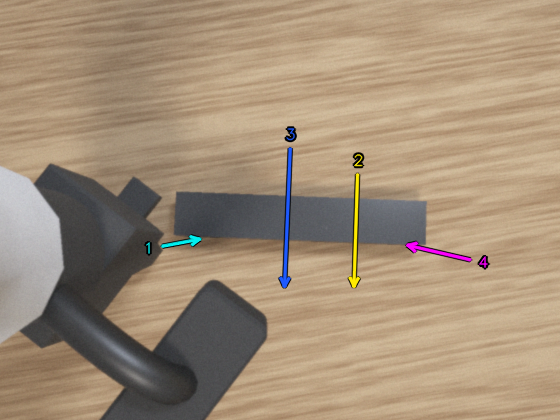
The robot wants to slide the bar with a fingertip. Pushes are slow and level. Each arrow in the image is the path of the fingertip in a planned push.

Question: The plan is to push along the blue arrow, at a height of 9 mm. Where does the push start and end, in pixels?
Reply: From [290, 148] to [284, 286]

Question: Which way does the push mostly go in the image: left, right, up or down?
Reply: down

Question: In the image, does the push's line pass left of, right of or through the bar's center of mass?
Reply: Left of it

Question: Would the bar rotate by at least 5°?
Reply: Yes
